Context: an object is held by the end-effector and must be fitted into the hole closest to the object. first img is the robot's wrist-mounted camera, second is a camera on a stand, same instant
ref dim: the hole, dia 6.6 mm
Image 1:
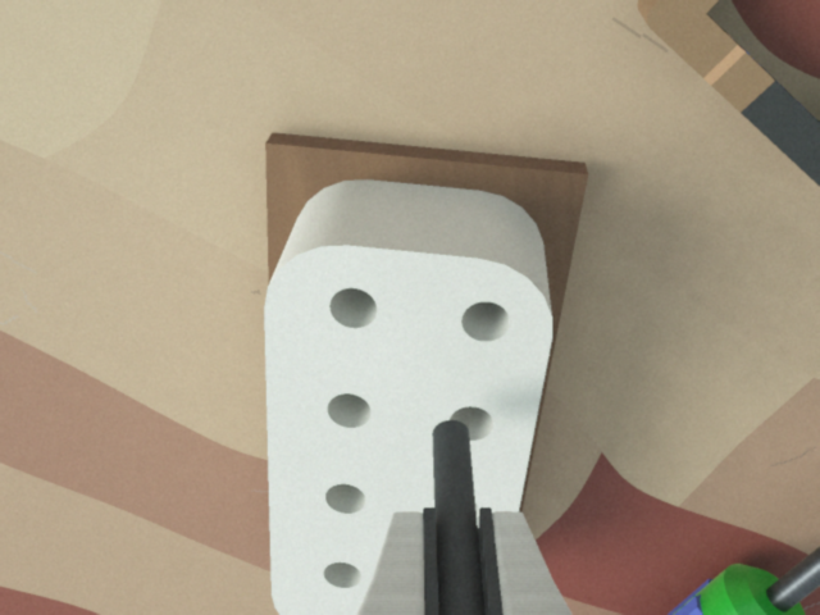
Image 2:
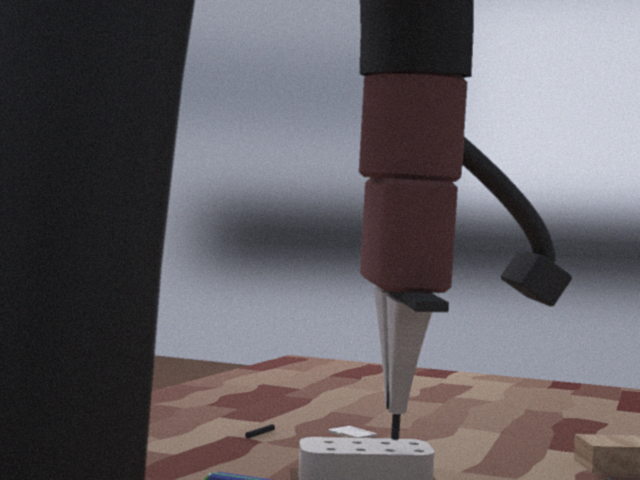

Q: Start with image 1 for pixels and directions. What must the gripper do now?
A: Tilt the object's tail end 4° left, pivoting on its tip. Shift the object 3 mm right and 4 mm away from the camera. Then guide it straight in.
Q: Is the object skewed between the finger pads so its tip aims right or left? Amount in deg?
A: 0°
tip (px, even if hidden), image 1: (450, 431)
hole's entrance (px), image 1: (471, 423)
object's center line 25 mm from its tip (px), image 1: (459, 575)
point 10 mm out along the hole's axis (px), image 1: (469, 471)
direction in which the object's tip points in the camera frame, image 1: [0.00, -0.52, 0.85]
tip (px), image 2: (395, 439)
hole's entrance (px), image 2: (390, 450)
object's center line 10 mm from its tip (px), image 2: (395, 423)
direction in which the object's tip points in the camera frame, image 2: [-0.05, 1.00, 0.08]
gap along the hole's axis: 6 mm
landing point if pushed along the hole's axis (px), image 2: (394, 449)
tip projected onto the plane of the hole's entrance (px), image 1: (452, 403)
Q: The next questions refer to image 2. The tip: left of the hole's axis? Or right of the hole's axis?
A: right
